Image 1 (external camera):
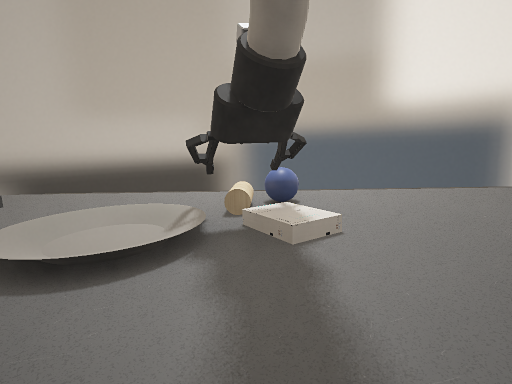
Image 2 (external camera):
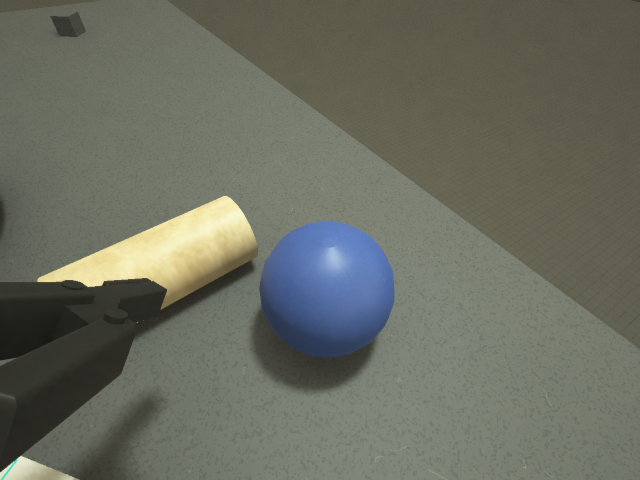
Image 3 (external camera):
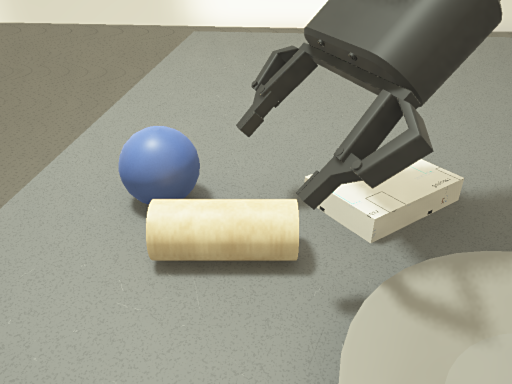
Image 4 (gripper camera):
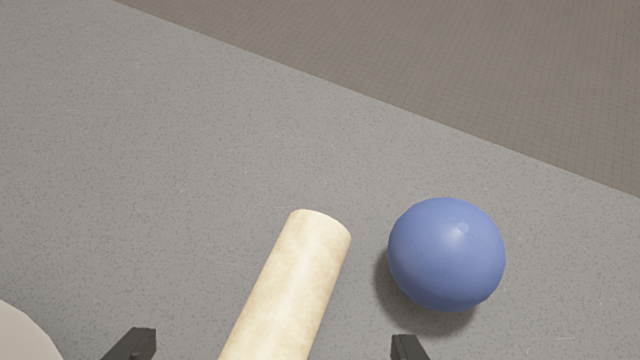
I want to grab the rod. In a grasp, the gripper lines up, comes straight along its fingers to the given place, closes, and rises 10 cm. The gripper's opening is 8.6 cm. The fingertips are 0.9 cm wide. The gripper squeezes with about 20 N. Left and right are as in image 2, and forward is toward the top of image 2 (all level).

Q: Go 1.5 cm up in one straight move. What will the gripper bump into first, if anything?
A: Nothing
